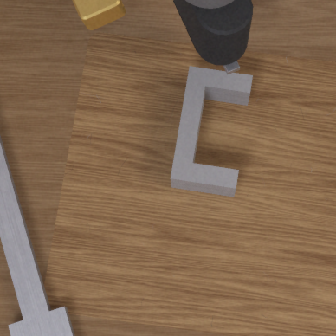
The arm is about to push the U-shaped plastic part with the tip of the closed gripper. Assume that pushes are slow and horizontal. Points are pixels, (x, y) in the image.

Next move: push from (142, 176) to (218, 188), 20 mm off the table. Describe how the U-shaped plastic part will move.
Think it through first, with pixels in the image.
In the image, it goes mostly right.
The center of mass is at (203, 130).
The push's line passes below the center of mass.
Pushing right, below the center of mass, turns it counterclockwise.
Answer: It slides, and turns counterclockwise by about 30° (seen from above).
